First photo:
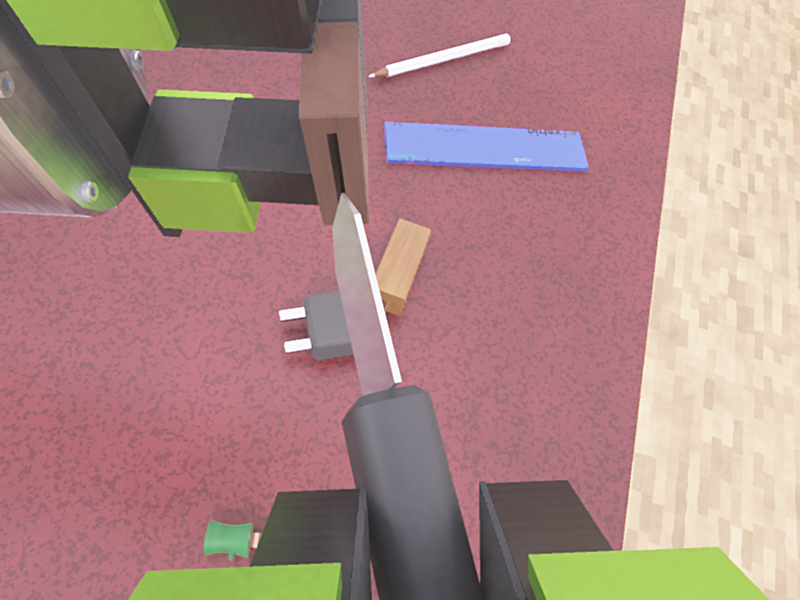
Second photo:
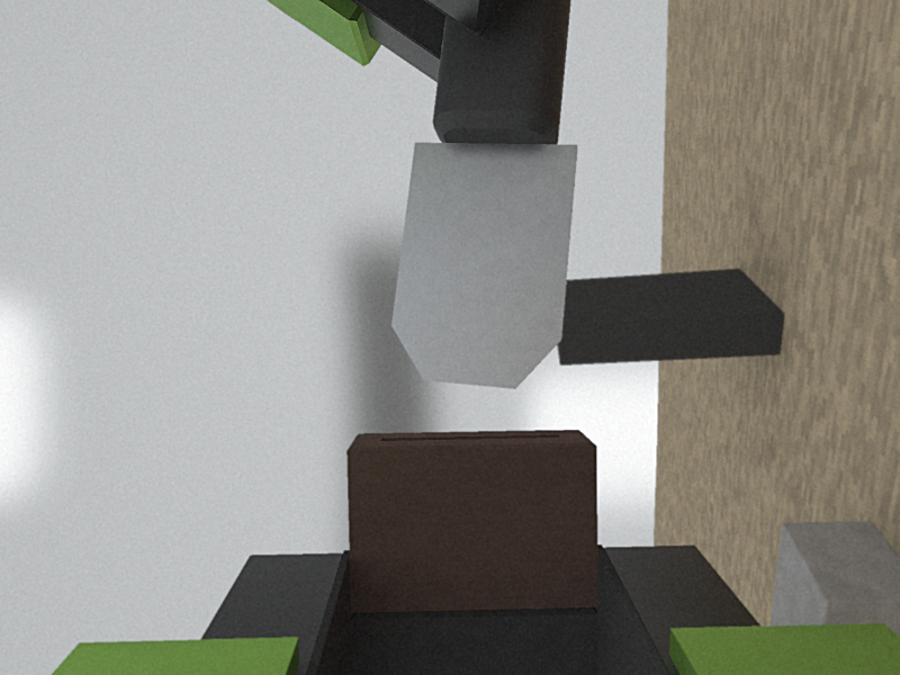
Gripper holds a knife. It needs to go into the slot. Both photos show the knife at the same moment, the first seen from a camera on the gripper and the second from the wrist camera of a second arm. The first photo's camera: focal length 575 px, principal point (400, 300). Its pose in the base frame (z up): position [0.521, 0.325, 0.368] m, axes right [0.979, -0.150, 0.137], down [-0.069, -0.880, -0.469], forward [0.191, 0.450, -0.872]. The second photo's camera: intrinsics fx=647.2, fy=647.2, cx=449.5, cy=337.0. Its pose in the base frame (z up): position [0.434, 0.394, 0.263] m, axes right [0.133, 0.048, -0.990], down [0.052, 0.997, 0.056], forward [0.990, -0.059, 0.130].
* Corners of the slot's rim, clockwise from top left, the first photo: (326, 133), (337, 133), (348, 215), (340, 215)
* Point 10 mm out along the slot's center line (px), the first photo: (338, 218)
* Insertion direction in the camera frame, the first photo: [-0.04, -0.90, 0.43]
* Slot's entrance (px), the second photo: (470, 437)
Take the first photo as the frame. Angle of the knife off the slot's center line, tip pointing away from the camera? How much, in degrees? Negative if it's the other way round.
-6
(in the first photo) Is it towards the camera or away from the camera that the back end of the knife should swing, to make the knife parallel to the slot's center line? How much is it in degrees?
Towards, 6°
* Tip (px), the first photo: (338, 210)
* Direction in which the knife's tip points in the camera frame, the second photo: [-0.11, 0.98, -0.15]
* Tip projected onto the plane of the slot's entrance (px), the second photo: (469, 437)
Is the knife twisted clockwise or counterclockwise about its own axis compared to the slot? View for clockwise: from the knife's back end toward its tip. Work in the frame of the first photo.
Clockwise
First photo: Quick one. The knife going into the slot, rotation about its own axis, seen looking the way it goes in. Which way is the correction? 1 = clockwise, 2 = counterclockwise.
2
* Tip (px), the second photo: (469, 384)
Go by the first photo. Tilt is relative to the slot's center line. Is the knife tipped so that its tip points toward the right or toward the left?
Its tip points toward the left.
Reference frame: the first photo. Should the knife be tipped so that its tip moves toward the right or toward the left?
Its tip should move toward the right.
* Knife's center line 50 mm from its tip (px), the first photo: (396, 459)
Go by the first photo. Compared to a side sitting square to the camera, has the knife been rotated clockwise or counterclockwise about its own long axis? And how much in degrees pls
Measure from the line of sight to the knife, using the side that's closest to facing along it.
Clockwise, 14°
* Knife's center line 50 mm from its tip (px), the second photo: (501, 80)
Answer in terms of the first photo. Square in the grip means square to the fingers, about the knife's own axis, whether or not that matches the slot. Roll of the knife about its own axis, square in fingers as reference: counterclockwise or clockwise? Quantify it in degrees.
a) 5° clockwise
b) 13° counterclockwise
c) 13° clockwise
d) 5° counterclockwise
c
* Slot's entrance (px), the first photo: (338, 178)
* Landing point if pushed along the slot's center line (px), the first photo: (338, 178)
